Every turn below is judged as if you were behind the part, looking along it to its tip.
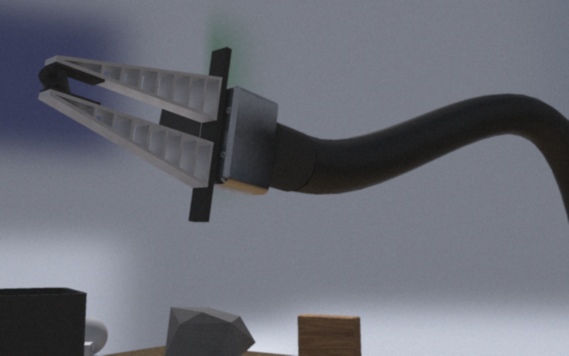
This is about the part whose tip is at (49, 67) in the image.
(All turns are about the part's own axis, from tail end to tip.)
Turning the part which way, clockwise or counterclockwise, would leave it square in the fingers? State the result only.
Counterclockwise
